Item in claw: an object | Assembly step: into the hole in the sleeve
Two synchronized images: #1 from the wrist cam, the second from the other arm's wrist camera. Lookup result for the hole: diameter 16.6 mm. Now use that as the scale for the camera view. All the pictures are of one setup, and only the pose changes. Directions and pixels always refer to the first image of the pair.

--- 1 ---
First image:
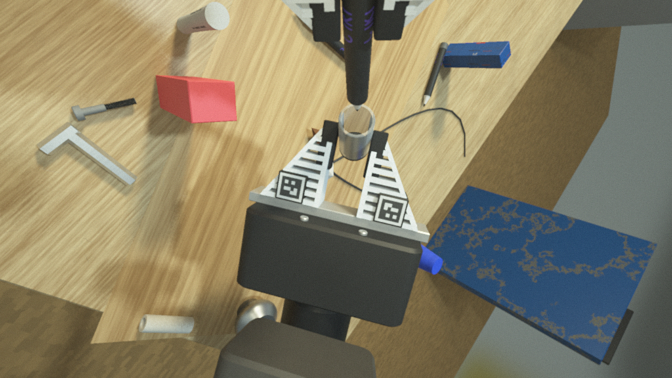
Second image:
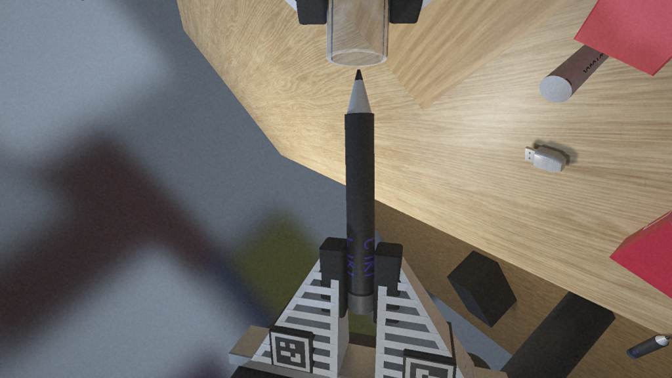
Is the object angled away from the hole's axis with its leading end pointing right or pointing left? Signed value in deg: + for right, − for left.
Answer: +2
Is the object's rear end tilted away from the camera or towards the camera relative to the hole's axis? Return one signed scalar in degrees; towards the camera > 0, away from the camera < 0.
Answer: 0
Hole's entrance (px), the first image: (356, 119)
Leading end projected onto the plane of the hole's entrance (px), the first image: (357, 112)

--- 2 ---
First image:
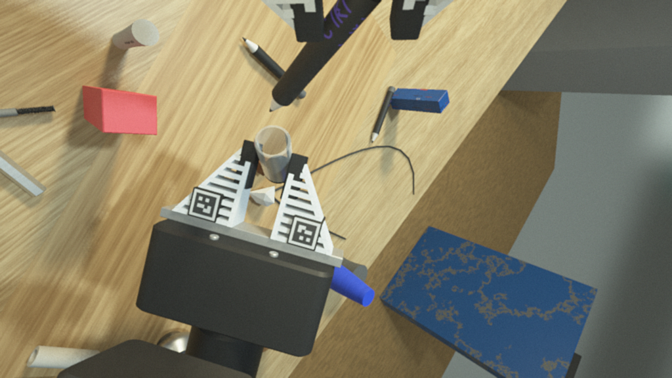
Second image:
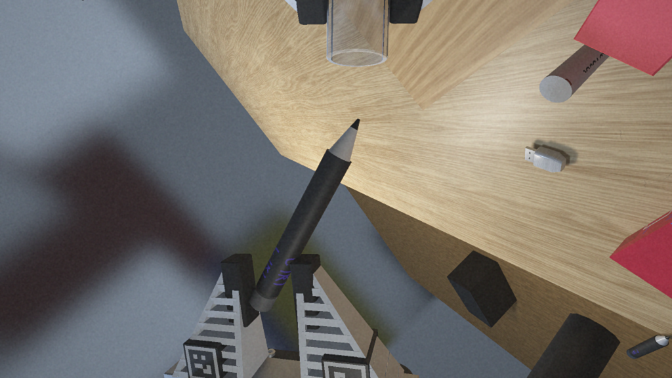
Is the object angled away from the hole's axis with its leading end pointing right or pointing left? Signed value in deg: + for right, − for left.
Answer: -27
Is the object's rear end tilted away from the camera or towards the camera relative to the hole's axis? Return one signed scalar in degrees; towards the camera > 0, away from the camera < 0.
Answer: +8
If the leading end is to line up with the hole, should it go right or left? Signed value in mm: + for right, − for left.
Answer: -1.9
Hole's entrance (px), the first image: (272, 140)
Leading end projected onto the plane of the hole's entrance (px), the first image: (273, 130)

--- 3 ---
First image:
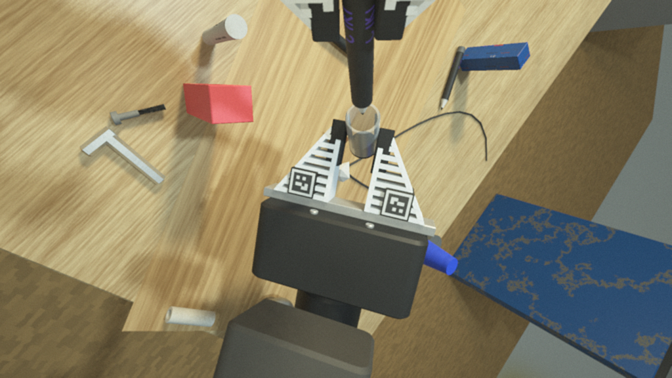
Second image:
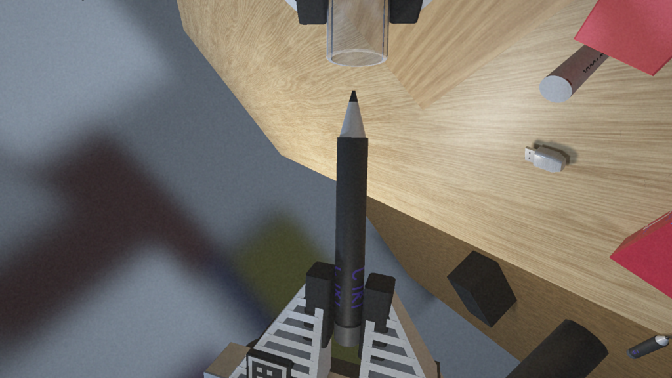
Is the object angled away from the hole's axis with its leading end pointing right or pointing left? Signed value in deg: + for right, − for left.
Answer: 0
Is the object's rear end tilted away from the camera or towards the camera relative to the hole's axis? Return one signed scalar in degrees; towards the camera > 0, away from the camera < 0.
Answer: 0
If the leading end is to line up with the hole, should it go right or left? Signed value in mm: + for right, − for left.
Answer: 0.0
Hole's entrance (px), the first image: (362, 117)
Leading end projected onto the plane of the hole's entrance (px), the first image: (362, 122)

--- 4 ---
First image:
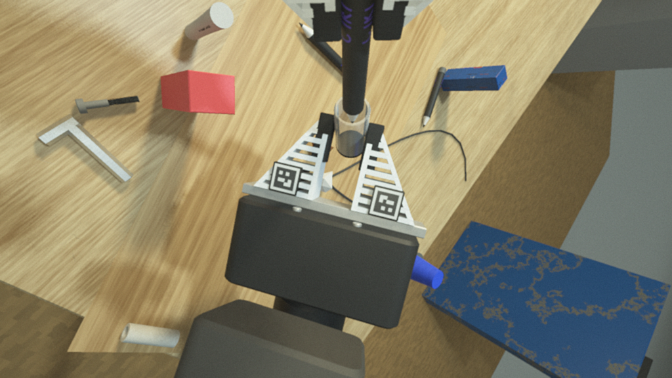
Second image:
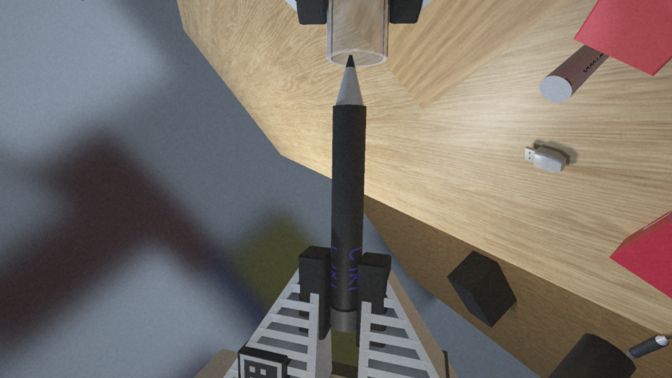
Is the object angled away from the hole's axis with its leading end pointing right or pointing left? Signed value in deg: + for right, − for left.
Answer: 0
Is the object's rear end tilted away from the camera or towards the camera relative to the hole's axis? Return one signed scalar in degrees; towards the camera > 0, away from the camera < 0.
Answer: 0
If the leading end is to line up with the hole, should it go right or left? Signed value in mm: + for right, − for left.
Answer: -0.4
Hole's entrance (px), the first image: (352, 109)
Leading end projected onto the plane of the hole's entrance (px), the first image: (352, 123)

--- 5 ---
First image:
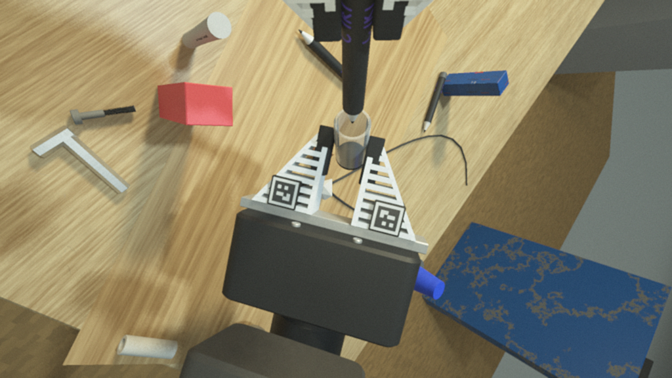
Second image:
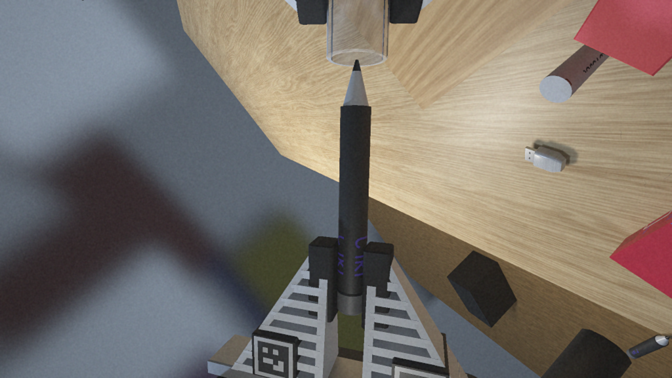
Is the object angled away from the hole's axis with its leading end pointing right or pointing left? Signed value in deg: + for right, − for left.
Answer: 0
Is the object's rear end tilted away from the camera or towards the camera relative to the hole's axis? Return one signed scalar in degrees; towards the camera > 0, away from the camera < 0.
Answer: 0
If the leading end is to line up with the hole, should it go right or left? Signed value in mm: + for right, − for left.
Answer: 0.0
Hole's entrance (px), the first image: (352, 122)
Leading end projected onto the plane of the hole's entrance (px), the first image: (352, 122)

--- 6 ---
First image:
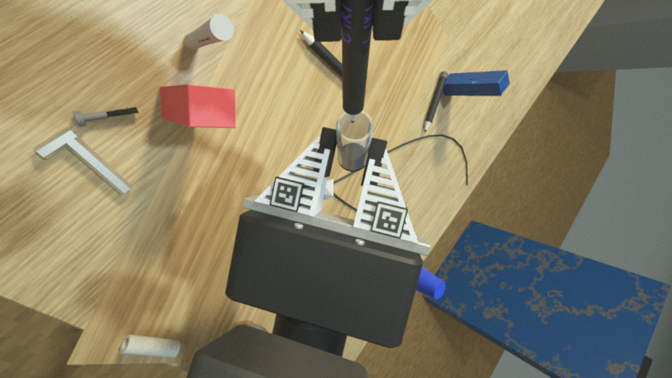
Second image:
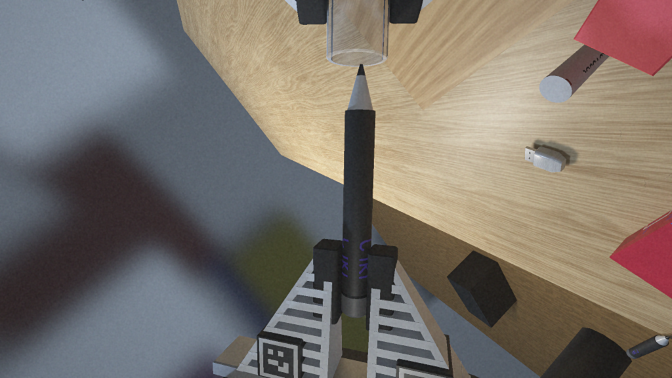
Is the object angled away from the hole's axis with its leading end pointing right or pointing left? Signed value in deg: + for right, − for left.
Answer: 0
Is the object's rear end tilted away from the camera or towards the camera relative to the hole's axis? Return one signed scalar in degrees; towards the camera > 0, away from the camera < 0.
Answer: 0
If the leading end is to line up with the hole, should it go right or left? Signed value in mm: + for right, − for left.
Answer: +1.3
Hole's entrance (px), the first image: (354, 125)
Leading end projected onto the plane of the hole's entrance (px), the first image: (352, 123)
